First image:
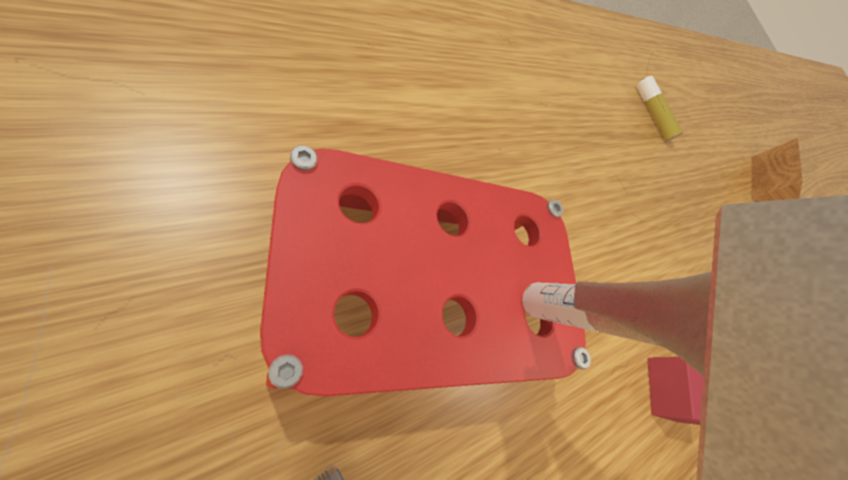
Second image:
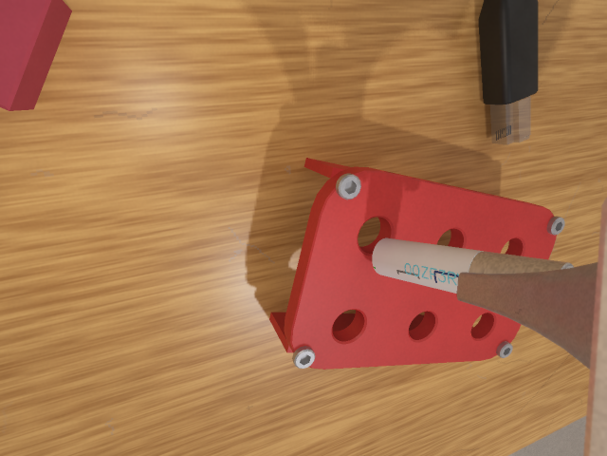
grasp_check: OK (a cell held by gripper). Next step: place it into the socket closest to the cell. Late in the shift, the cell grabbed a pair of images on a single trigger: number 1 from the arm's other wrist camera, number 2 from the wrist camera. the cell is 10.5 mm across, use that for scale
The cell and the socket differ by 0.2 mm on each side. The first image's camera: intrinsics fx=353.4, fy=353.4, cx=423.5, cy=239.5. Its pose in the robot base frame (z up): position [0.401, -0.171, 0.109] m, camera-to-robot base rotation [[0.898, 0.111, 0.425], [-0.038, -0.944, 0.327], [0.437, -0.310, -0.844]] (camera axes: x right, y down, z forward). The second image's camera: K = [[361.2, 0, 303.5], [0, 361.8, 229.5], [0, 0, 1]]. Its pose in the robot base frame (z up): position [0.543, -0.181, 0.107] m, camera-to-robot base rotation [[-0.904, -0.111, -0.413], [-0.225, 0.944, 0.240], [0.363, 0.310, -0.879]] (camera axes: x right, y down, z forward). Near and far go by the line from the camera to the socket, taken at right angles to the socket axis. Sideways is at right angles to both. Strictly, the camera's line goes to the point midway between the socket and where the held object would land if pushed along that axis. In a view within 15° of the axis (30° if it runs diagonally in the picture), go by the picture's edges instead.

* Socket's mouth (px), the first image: [541, 317]
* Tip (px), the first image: [537, 300]
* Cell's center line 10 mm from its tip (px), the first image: [557, 302]
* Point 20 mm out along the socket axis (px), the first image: [596, 307]
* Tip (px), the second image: [384, 256]
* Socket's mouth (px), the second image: [375, 236]
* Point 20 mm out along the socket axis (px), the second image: [422, 264]
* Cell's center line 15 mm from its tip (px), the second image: [430, 265]
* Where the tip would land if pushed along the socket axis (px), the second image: [379, 253]
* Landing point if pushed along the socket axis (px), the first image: [531, 301]
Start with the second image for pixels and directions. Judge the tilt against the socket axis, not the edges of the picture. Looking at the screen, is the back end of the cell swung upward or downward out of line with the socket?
upward
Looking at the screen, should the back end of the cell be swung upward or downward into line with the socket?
downward
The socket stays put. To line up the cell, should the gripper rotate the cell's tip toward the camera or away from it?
Rotate the tip 6.2° away from the camera.
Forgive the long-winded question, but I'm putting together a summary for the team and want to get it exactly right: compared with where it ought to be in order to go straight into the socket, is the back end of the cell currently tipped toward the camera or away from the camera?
Away
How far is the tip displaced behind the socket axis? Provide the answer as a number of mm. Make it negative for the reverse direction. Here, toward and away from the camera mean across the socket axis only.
4
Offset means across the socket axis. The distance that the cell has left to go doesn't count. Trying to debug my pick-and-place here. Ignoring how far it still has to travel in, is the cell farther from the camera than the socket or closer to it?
Farther
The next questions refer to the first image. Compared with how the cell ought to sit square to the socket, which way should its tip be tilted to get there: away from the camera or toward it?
Toward it
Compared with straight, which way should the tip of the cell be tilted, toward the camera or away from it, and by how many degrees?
Toward the camera, 14.5°
